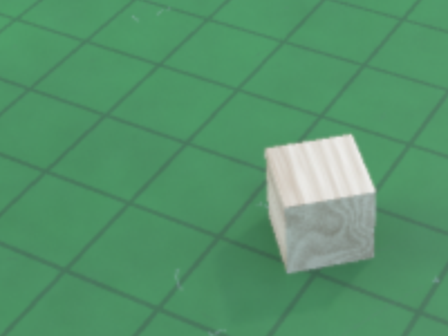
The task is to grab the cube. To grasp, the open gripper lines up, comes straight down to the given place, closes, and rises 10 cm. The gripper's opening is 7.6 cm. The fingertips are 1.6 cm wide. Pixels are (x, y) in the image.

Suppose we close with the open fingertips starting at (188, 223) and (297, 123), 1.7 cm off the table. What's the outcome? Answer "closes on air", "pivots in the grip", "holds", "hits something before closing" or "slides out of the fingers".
closes on air
